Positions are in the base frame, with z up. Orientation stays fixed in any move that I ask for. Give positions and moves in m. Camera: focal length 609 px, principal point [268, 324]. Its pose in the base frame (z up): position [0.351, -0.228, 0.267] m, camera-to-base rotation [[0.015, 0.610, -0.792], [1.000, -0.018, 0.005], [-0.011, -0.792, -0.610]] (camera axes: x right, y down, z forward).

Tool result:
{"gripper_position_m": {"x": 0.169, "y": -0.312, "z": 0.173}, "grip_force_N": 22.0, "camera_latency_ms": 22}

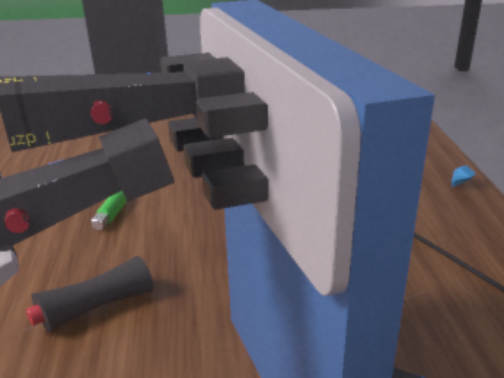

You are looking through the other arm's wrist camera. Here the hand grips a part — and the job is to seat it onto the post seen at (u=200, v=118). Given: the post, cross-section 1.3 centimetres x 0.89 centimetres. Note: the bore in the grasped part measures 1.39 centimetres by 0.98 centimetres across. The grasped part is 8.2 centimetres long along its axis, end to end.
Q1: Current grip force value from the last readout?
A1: 22.0 N
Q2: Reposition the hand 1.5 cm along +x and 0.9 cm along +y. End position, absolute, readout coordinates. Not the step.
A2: {"x": 0.184, "y": -0.303, "z": 0.173}
